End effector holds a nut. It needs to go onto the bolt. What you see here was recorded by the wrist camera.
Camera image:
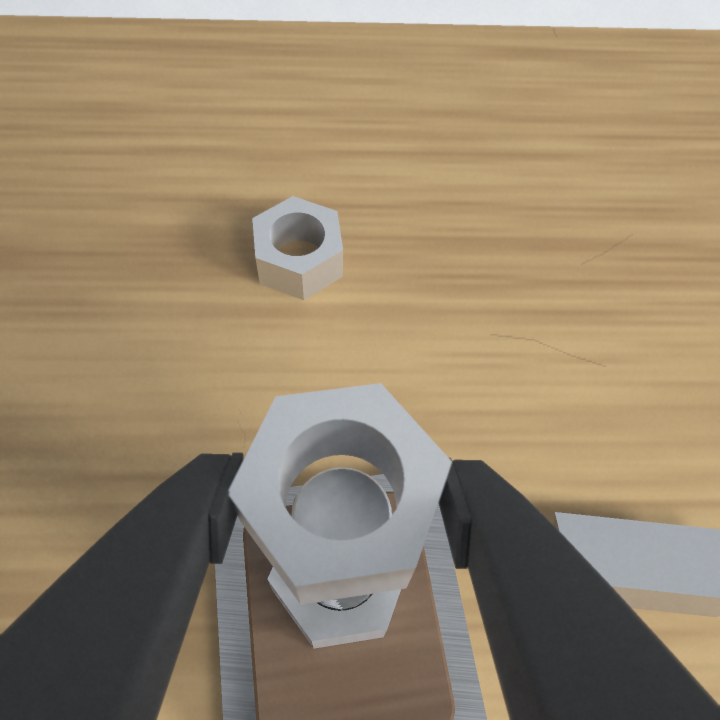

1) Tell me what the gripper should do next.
It's lined up and straight, so guide it straight on.

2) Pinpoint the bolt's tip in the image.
[342, 514]

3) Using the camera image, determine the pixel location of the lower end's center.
[341, 507]

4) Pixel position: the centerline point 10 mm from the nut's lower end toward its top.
[341, 485]

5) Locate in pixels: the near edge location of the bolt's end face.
[340, 562]

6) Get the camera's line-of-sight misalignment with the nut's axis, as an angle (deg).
17

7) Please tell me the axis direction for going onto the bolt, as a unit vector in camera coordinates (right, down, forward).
[-0.03, 0.48, 0.88]

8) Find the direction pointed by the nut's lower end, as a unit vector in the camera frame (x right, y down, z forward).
[-0.03, 0.48, 0.88]

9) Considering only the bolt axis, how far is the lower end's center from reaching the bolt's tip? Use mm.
4 mm

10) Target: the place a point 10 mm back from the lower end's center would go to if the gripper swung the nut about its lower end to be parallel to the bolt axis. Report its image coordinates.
[341, 486]

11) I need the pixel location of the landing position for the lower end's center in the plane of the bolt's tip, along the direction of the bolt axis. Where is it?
[340, 514]

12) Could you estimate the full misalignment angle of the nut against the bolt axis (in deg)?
0
